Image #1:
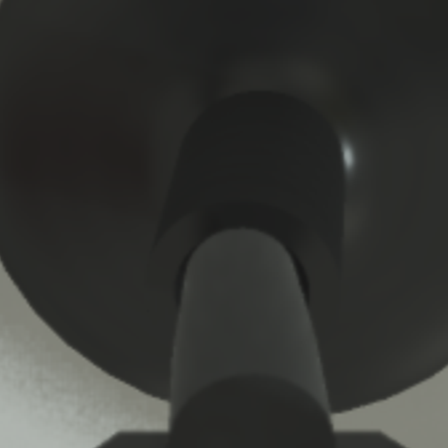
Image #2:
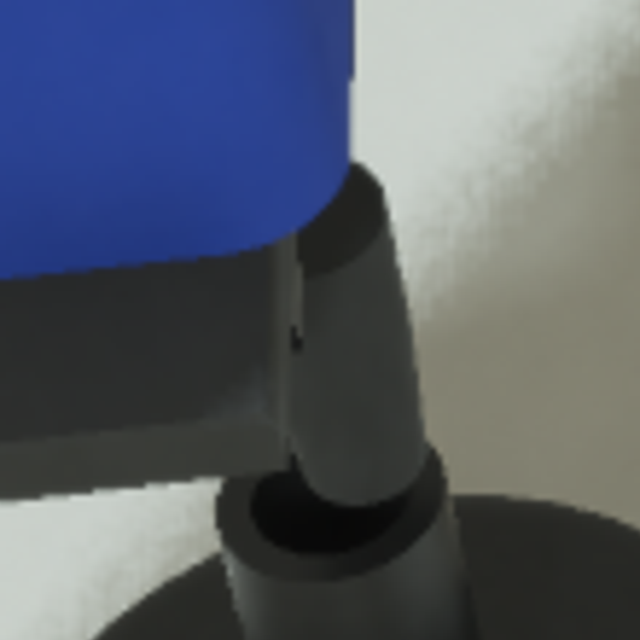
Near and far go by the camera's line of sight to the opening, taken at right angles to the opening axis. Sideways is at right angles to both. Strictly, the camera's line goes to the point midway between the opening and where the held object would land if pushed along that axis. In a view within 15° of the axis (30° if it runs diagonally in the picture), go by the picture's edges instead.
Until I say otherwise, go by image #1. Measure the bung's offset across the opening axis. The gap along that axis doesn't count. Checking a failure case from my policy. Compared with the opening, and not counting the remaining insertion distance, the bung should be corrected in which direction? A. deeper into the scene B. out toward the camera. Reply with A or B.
A
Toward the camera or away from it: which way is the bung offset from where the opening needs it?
Toward
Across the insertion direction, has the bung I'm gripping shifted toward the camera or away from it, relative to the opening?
It has shifted toward the camera.
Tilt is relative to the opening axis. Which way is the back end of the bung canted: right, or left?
It's canted right.
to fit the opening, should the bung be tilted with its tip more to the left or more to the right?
right
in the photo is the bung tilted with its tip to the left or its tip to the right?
left
